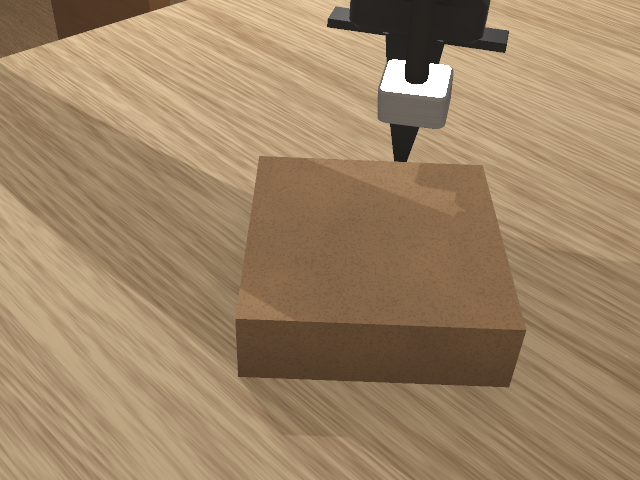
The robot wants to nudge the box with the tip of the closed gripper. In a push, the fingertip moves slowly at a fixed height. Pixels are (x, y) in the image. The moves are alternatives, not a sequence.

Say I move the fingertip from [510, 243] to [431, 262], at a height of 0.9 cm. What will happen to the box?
It slides along with almost no turn.

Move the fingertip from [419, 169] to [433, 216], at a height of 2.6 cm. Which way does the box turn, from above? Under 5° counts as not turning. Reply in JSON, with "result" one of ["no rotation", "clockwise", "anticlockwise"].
{"result": "clockwise"}

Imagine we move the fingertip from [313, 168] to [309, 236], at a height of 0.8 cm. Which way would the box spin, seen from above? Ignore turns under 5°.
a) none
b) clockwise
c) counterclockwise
c

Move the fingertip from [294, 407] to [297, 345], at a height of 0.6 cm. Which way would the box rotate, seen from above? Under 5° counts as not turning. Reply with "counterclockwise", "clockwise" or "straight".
clockwise

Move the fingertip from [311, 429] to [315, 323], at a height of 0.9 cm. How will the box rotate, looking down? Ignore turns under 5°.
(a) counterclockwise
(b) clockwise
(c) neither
b

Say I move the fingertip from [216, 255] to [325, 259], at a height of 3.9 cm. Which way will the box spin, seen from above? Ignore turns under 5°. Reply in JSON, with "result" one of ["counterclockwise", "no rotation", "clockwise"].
{"result": "counterclockwise"}

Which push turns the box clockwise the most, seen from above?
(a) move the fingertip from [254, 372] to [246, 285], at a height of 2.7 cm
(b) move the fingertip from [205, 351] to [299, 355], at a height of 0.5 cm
(a)

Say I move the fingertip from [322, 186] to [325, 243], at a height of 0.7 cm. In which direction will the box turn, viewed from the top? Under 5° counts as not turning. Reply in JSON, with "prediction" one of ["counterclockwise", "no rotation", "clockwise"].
{"prediction": "counterclockwise"}

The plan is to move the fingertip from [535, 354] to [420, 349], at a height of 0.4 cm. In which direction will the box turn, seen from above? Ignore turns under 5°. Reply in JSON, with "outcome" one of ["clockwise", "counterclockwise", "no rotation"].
{"outcome": "clockwise"}

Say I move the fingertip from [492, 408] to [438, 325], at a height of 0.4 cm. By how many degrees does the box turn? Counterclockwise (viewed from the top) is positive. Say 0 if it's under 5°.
7

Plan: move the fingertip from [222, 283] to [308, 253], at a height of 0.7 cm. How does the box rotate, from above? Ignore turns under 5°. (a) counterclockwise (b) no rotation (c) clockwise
c

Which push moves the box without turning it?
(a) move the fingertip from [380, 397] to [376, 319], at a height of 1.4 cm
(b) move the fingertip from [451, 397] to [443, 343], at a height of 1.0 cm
(a)
